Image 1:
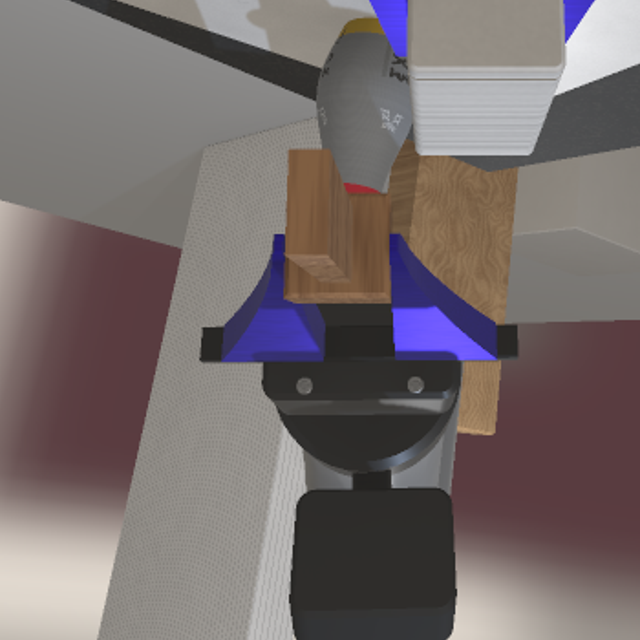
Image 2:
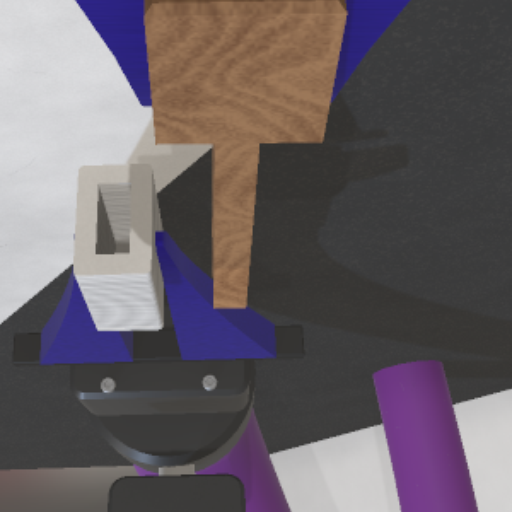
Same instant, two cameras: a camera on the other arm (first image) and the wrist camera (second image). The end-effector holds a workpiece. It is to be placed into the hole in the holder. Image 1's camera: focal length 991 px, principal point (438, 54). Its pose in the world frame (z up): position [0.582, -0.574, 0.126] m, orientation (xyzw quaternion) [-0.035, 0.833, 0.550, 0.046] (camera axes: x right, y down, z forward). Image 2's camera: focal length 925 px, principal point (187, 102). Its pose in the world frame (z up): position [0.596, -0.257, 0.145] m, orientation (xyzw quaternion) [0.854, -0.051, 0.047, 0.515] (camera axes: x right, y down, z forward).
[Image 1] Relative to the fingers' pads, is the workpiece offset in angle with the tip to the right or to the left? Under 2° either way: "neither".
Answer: neither
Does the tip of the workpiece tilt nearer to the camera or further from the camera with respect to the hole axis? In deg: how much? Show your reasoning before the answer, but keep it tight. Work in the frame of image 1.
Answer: Tip at (307, 201)
50 mm back along its center line: (332, 237)
If it were straight, that would be at (339, 249)
The difference has a component of 12.8 px further from the camera
At about 5.13 px/mm, that's 12.8 / 5.13 = 2.5 mm
Its rear end leans asin(2.5 / 50) = 3° that way, so its tip points nearer to the camera
Answer: 3° nearer
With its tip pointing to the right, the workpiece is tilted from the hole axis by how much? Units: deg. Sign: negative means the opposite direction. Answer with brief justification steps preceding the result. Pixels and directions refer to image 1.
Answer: Tip at (307, 201)
50 mm back along its center line: (332, 237)
If it were straight, that would be at (339, 249)
The difference has a component of 5.1 px to the left
At about 5.16 px/mm, that's 5.1 / 5.16 = 1.0 mm
Its rear end leans asin(1.0 / 50) = 1° that way, so its tip points to the right
Answer: 1
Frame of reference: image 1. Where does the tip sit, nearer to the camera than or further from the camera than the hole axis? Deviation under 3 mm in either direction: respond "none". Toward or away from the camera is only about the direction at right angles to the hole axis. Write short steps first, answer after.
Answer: Image 1: tip at (307, 201), hole at (473, 66)
Image 2: tip at (228, 270), hole at (113, 217)
Let g be the gap along the axis, d the offset away from image 1's camera, and s the offset to the right in image 1
s ≈ -27.1 mm
In image 1 it looks 22.2 mm out along the axis: 0.32 g - 0.9 d - 0.29 s = 22.2
In image 2 it looks -16.0 mm out along the axis: 0.43 g + 0.8 d + 0.41 s = -16.0
Solving: g = 11.0 mm, d = -12.0 mm
Answer: nearer
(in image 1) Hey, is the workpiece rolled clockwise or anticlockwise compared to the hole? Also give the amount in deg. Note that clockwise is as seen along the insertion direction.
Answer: 0°
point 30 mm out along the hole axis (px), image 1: (467, 122)
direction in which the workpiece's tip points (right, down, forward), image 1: [0.03, -0.28, -0.96]
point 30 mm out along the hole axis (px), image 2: (95, 150)
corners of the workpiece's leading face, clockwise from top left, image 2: (211, 234), (242, 233), (246, 308), (213, 308)
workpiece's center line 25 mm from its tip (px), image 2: (230, 210)
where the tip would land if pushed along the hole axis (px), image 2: (229, 290)
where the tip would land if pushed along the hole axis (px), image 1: (297, 185)
